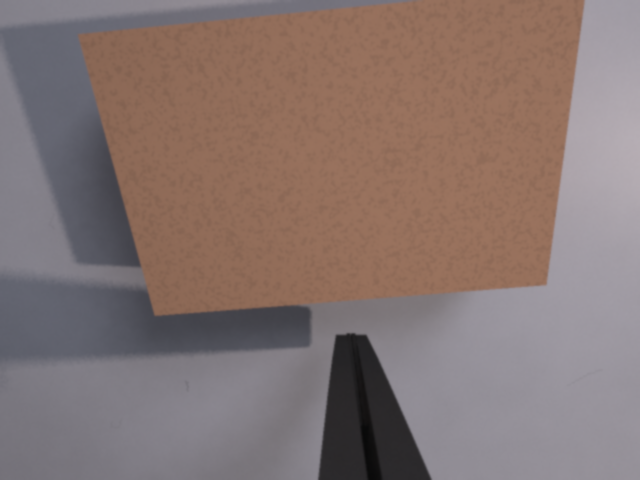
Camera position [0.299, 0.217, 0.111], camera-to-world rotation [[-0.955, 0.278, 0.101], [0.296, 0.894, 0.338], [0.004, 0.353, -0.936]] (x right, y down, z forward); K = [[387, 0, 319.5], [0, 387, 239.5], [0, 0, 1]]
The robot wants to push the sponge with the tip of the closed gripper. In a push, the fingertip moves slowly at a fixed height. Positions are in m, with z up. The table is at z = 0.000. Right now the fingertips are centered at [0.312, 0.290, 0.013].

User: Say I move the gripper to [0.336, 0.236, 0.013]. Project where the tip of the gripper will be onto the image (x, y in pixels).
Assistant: [206, 211]

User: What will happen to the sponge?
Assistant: It slides, and turns clockwise by about 30° (seen from above).
